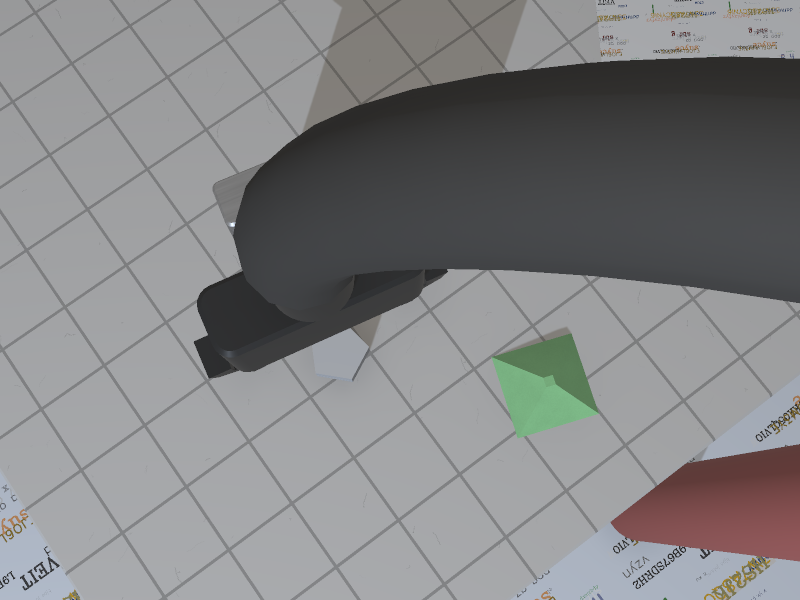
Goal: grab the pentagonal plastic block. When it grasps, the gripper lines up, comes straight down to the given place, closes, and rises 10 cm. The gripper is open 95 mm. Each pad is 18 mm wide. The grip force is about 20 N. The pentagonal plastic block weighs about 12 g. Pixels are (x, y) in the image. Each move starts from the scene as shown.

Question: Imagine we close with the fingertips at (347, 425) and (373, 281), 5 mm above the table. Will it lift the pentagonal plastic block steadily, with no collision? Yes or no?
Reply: Yes

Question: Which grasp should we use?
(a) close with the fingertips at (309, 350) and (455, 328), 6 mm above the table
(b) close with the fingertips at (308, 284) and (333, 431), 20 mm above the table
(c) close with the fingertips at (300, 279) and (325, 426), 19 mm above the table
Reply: (a)

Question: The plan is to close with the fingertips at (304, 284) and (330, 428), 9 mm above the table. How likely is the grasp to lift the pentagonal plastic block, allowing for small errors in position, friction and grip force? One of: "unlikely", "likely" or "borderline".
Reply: likely
